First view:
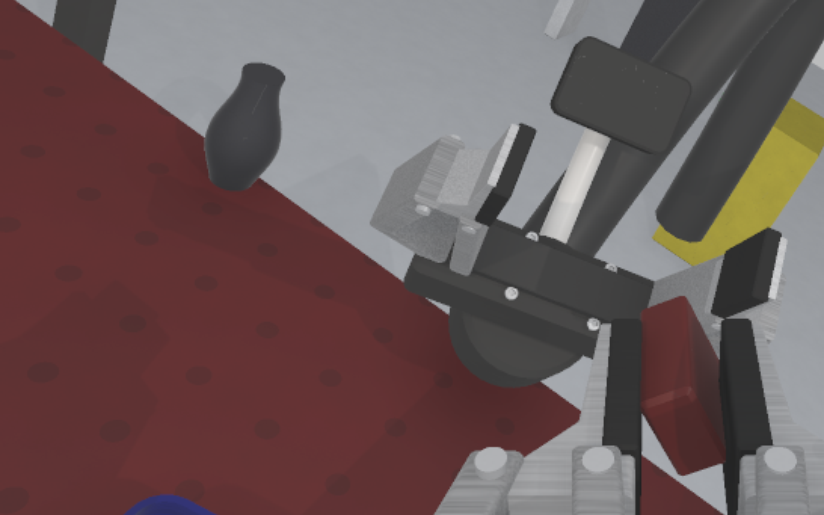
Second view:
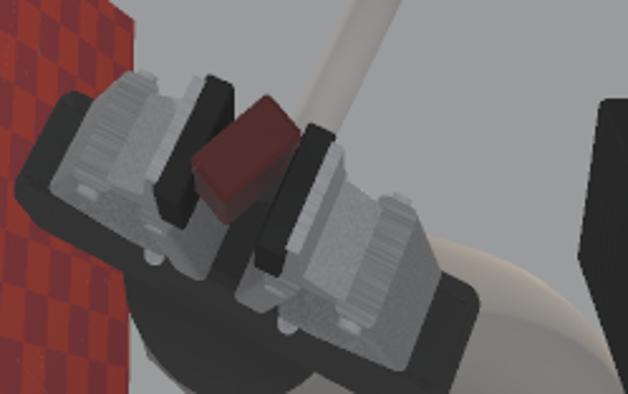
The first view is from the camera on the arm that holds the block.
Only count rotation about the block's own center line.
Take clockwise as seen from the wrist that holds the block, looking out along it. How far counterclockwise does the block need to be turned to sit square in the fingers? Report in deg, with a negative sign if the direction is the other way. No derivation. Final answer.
-24
